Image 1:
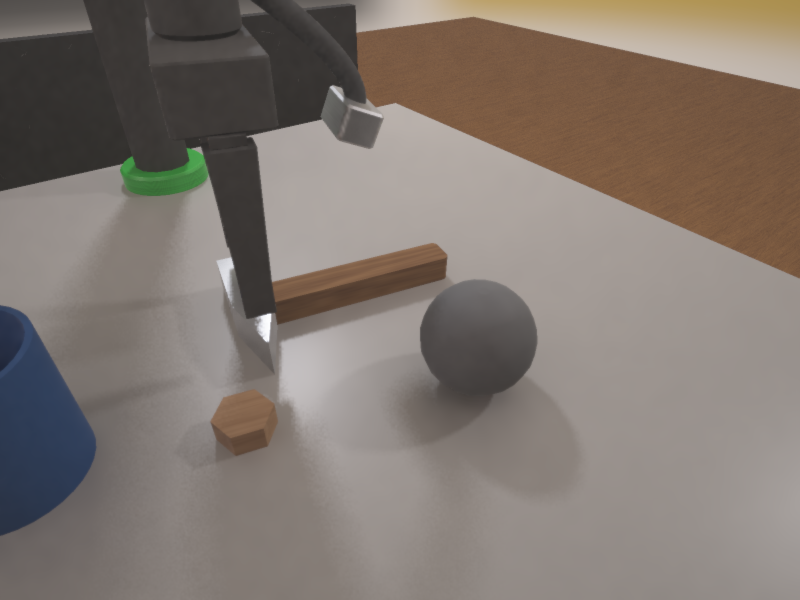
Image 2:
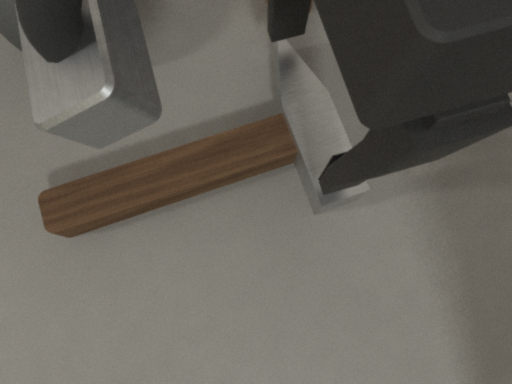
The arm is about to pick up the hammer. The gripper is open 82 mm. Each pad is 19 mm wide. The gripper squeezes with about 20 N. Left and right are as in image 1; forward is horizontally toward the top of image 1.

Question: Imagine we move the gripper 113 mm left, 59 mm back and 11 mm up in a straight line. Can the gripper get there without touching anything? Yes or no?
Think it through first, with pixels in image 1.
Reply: Path of the gripper's tip: [249, 273] to [35, 313]
Height above the table: 45 mm to 56 mm
After 104 mm, a finger hits the mug at [27, 319].
Answer: No
